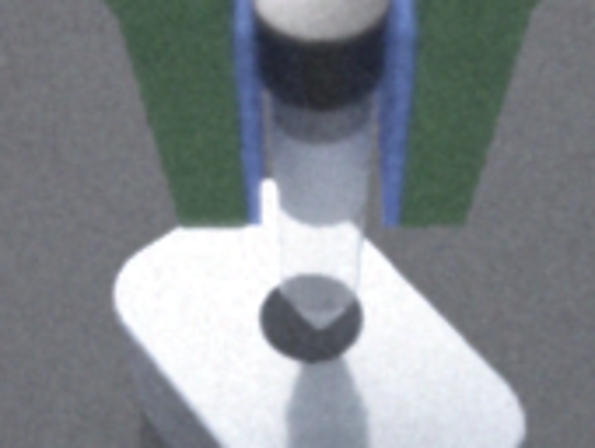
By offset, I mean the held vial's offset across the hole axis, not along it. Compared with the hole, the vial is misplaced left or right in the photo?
Right
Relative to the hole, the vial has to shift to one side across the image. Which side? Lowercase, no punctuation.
left
